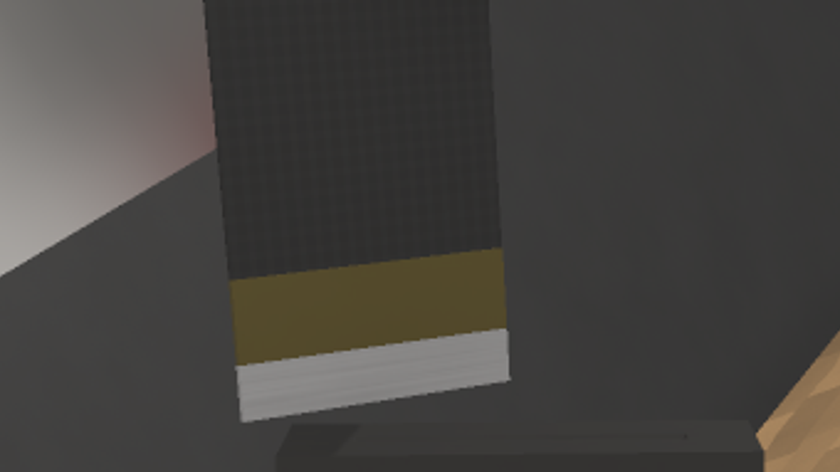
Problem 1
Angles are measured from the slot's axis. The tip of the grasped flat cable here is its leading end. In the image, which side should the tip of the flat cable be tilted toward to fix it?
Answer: Left

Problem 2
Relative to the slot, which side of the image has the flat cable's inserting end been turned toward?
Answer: Right

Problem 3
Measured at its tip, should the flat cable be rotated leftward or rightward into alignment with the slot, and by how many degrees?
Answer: Leftward, 2°

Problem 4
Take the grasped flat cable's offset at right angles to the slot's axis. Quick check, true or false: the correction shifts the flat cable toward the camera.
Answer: True

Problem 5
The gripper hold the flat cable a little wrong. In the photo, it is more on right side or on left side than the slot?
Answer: Left side

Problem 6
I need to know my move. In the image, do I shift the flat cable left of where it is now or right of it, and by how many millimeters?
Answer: Right of it, 10.0 mm
